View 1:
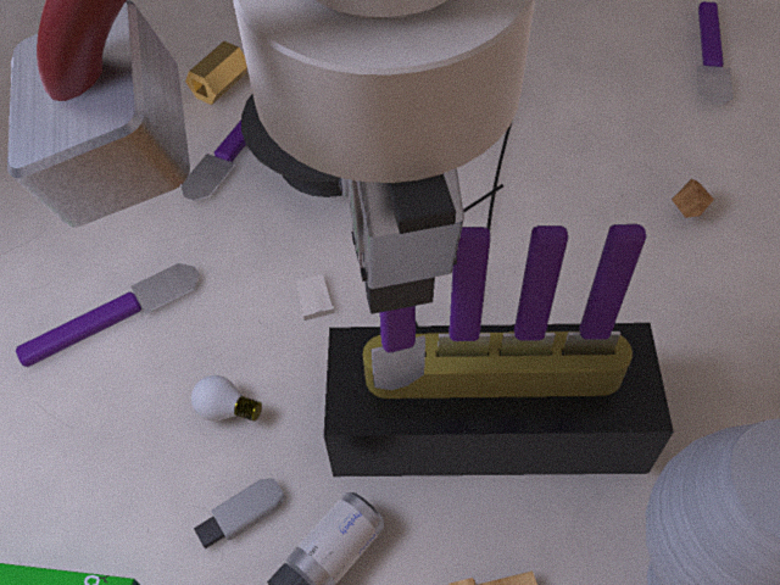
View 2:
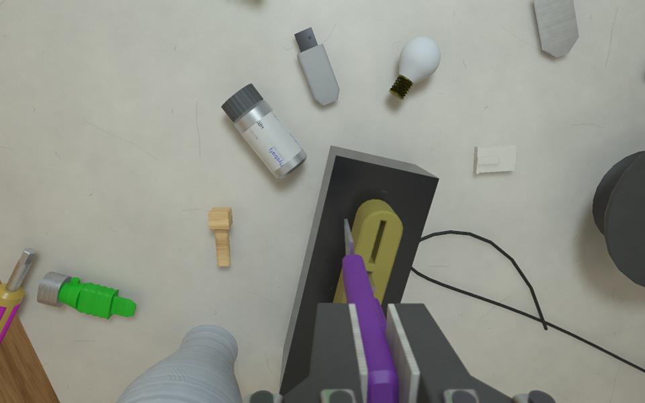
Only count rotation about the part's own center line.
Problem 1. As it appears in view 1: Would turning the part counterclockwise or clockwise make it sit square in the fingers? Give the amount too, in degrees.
clockwise, 4°
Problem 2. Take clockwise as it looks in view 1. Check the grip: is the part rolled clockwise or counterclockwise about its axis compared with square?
counterclockwise
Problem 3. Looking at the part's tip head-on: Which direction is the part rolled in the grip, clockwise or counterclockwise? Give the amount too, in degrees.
clockwise, 4°
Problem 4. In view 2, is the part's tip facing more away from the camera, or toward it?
away
